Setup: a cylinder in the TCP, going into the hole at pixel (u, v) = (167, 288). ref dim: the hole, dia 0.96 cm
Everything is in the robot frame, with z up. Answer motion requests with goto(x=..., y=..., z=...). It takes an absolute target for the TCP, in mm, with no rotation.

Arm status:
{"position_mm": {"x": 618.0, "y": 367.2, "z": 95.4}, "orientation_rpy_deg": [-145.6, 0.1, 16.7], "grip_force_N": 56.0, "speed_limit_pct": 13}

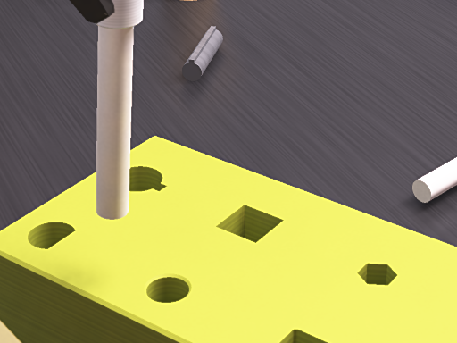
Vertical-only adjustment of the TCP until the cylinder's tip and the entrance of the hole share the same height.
goto(x=618.0, y=367.2, z=77.5)

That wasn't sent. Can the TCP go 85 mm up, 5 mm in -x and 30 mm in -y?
goto(x=613.0, y=337.2, z=180.4)

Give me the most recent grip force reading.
56.0 N
